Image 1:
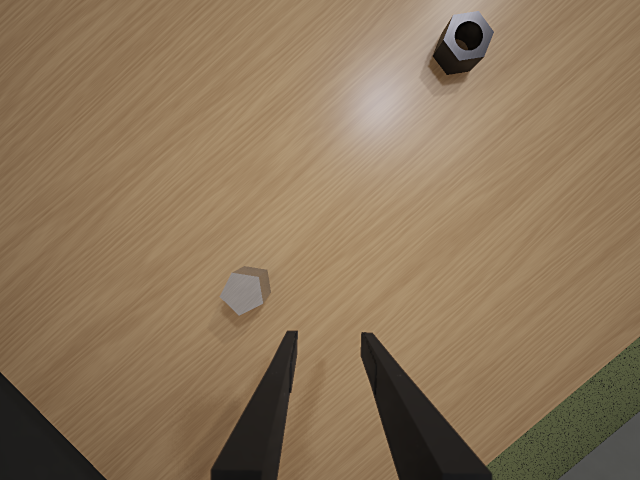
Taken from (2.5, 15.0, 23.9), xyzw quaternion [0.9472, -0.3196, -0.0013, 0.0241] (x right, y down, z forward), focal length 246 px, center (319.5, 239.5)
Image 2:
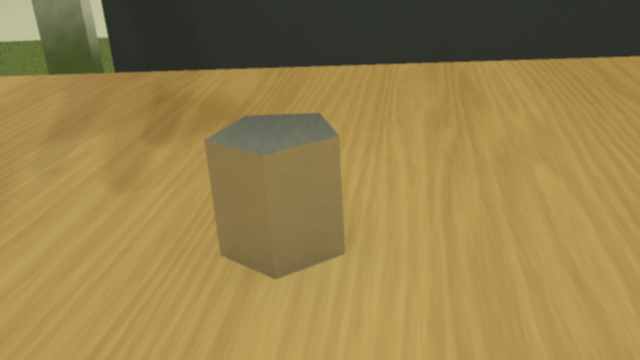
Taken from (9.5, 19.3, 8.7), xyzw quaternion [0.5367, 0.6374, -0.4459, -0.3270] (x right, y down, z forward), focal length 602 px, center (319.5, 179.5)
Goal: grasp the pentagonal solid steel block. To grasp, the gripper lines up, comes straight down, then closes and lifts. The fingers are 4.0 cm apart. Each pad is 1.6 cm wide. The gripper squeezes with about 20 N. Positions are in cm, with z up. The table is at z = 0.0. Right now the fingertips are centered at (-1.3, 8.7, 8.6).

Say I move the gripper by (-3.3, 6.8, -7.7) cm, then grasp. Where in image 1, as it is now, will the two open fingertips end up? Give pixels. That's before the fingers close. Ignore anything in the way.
(231, 269) and (274, 270)

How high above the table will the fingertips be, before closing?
1.0 cm

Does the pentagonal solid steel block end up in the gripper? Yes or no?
Yes

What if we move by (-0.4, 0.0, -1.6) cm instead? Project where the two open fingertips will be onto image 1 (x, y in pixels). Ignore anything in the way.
(294, 335) and (352, 336)

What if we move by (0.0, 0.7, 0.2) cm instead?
(290, 335) and (354, 336)

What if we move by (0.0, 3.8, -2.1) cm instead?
(267, 287) and (323, 288)

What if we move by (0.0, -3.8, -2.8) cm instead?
(331, 364) and (384, 365)
